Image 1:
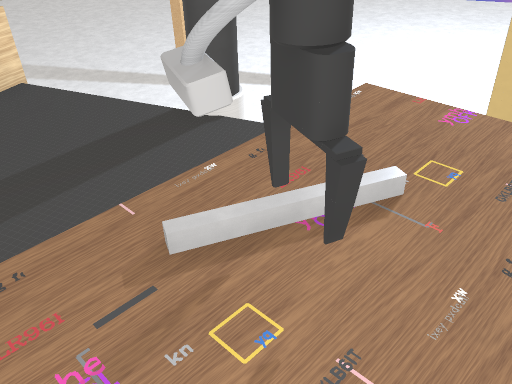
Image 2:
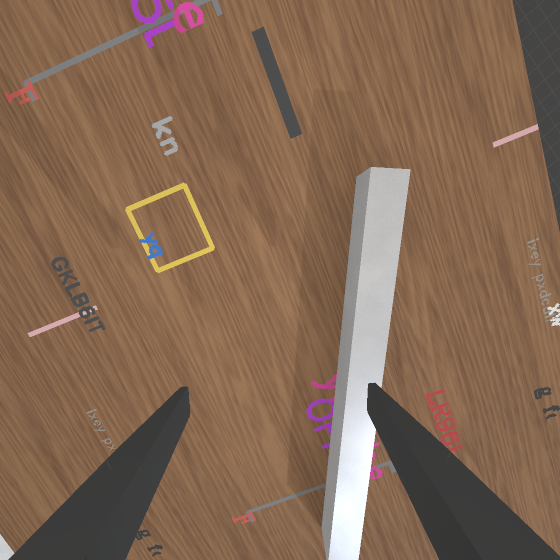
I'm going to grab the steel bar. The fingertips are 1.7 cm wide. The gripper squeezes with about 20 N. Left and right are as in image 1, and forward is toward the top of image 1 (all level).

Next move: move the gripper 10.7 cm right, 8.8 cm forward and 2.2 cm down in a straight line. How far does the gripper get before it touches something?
All the way
